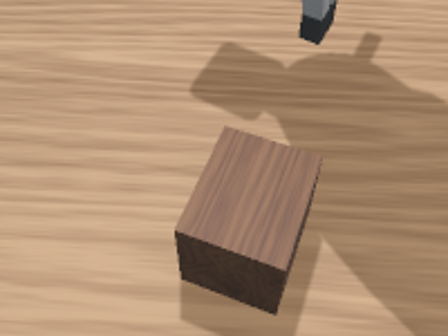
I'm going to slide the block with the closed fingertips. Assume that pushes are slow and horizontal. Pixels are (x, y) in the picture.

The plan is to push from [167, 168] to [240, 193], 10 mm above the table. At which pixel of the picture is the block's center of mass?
[250, 219]

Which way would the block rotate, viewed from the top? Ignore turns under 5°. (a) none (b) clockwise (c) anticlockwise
b
